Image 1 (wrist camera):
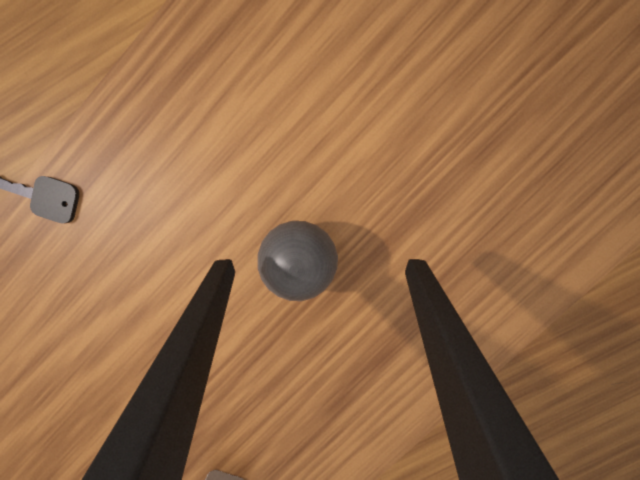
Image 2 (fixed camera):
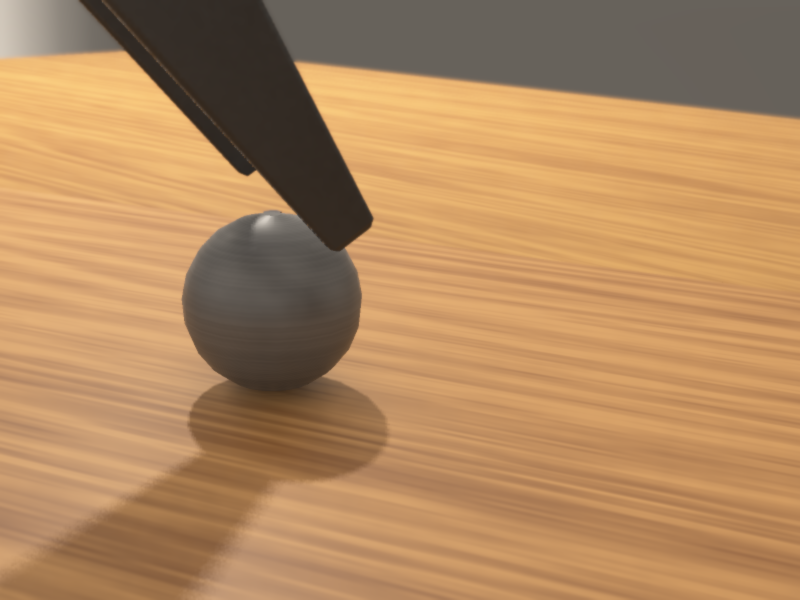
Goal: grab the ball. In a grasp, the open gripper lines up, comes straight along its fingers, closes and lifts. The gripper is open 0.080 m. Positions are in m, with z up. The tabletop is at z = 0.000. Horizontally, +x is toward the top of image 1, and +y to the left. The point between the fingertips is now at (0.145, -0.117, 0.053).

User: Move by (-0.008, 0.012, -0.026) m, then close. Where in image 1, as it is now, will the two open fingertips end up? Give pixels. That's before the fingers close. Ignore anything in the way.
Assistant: (227, 269) and (369, 268)

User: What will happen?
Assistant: It's held firmly, and lifts cleanly.

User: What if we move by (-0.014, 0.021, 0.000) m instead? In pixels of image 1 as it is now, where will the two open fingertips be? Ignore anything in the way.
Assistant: (189, 294) and (360, 294)

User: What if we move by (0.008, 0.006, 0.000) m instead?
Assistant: (220, 249) and (394, 249)

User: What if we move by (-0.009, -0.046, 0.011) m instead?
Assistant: (333, 292) and (520, 291)

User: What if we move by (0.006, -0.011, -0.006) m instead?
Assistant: (259, 251) and (425, 251)

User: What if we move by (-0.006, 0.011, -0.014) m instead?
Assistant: (221, 271) and (376, 270)

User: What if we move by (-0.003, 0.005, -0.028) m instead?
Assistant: (241, 260) and (381, 260)

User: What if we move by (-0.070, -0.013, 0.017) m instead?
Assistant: (257, 435) and (443, 434)

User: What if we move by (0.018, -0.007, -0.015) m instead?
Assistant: (255, 225) and (412, 225)
